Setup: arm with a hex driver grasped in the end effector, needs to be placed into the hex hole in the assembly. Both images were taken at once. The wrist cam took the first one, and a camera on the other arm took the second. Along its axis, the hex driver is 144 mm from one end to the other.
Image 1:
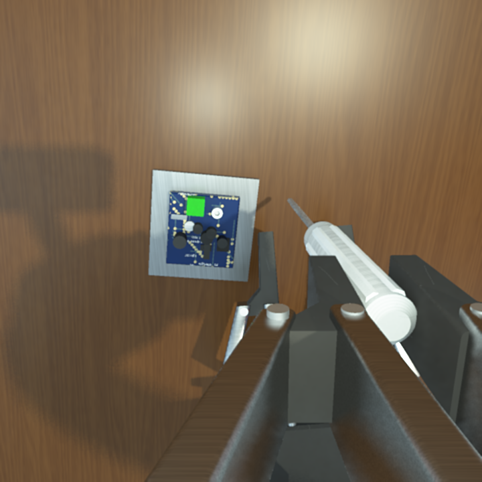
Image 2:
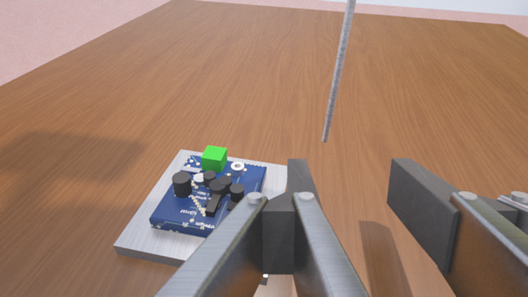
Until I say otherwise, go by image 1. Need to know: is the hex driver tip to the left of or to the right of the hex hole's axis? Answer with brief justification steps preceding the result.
Tip at (289, 200), hex hole at (217, 213)
Gap along the axis ≈ 11.9 mm
Pushed straight in, it lands at (286, 195)
Its miss has a component of 69.0 px to the right
Scale that way ≈ 1.71 px/mm
Offset = 69.0 / 1.71 = 40.4 mm
So: right
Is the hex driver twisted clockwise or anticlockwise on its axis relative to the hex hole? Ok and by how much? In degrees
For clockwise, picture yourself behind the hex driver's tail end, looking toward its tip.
Unclear from this view: probably between 16° clockwise and 29° anticlockwise. A closer look or another angle would help.
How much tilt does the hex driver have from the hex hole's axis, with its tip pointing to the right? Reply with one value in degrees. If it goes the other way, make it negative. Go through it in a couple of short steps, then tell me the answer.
Tip at (289, 200)
50 mm back along its center line: (309, 224)
If it were straight, that would be at (309, 224)
The difference has a component of 0.0 px to the right
At about 2.21 px/mm, that's 0.0 / 2.21 = 0.0 mm
Its tail end leans asin(0.0 / 50) = 0° that way
So: 0
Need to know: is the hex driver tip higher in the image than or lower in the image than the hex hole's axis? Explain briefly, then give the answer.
Tip at (289, 200), hex hole at (217, 213)
Gap along the axis ≈ 11.9 mm
Pushed straight in, it lands at (286, 195)
Its miss has a component of 16.4 px toward the top of the picture
Scale that way ≈ 1.68 px/mm
Offset = 16.4 / 1.68 = 9.8 mm
So: higher
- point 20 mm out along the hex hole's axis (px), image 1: (217, 222)
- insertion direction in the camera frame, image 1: [-0.07, -0.30, 0.95]
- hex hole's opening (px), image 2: (237, 165)
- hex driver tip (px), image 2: (324, 141)
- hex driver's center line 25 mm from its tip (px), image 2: (333, 93)
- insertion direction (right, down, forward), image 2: [-0.04, 0.80, 0.60]
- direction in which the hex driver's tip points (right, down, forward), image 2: [-0.04, 0.80, 0.60]
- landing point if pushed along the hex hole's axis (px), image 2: (320, 160)
